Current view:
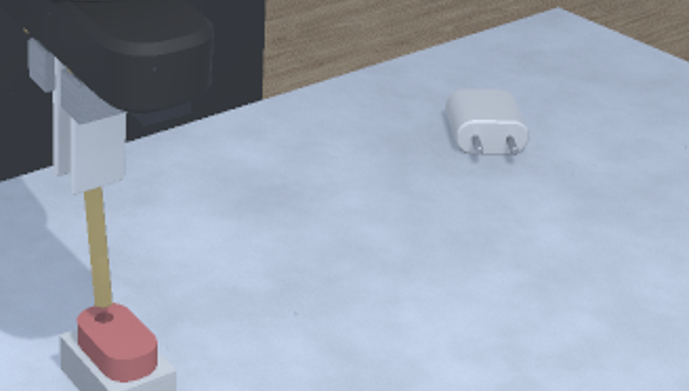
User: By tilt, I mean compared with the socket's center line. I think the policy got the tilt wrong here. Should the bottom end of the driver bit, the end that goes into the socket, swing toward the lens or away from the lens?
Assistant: away

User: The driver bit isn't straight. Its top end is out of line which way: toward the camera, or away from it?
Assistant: away

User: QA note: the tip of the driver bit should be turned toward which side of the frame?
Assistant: Left

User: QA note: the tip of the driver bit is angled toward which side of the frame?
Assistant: Right
